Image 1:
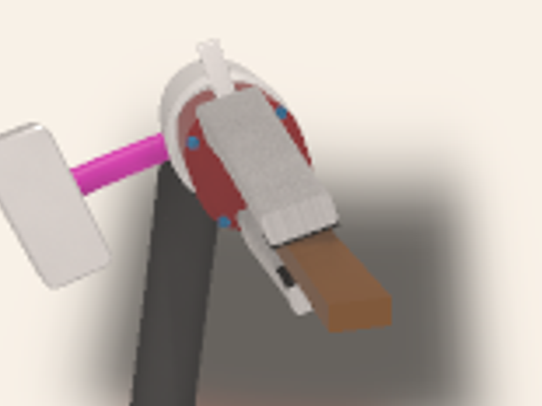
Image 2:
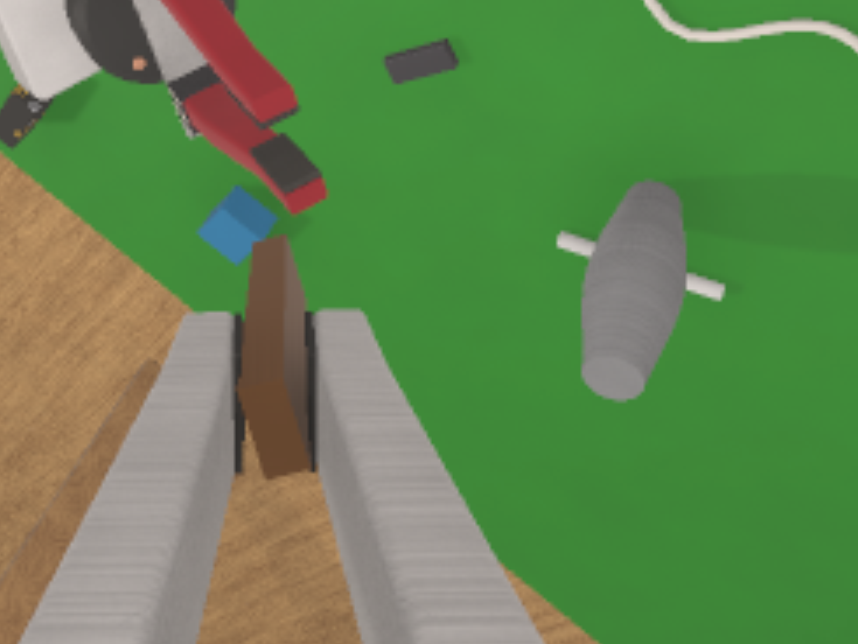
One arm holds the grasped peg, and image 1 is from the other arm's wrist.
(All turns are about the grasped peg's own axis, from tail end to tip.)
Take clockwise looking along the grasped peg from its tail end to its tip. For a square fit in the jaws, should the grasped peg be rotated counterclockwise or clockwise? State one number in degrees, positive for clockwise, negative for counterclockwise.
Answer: 15
